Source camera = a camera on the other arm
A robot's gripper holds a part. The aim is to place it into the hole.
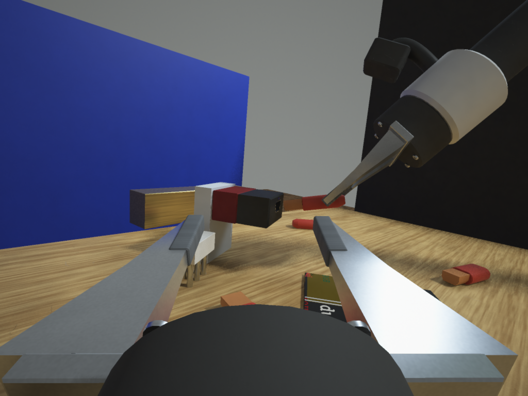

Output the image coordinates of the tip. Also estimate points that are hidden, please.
(284, 206)
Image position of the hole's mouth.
(277, 206)
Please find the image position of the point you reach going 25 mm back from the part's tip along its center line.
(310, 203)
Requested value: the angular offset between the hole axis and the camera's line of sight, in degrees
75
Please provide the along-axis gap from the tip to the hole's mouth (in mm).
5.3
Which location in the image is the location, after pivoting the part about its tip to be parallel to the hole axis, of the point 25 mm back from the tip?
(310, 209)
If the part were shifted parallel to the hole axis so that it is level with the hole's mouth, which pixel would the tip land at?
(279, 205)
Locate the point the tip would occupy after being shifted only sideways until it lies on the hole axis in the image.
(283, 207)
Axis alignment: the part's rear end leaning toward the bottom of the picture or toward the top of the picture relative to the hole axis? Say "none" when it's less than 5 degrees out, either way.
up
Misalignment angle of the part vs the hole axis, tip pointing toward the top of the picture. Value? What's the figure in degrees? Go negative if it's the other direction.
-14
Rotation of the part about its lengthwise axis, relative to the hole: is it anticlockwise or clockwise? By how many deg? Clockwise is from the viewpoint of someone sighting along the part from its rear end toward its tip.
Hard to tell from this view: probably between 20 degrees clockwise and 10 degrees anticlockwise. I'd look again from closer, or from another side.
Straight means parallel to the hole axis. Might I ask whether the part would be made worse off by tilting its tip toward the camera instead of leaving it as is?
Yes
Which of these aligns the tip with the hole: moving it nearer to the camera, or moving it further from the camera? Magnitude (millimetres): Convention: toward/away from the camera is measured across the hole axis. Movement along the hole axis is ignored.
Can't tell exactly from this view: probably between 11.0 mm nearer and 6.0 mm further. A closer look or another angle would help.
